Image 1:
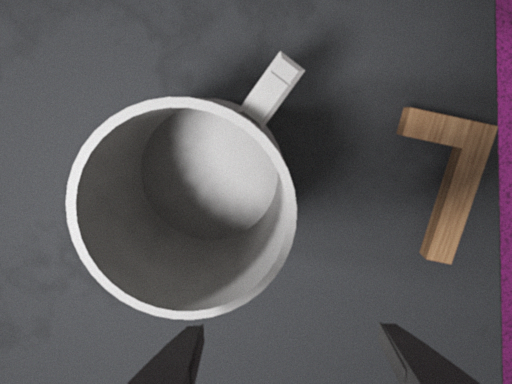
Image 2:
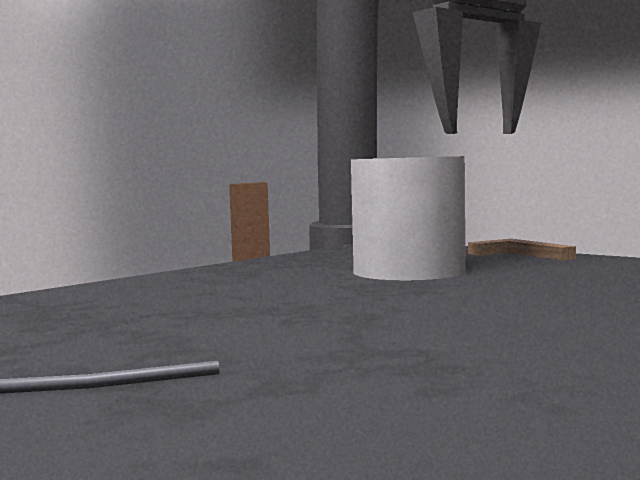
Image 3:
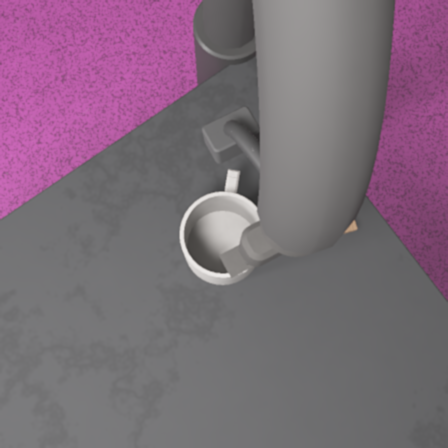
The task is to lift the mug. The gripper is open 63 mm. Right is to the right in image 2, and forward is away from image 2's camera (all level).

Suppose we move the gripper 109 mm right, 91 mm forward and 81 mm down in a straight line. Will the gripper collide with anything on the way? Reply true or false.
false
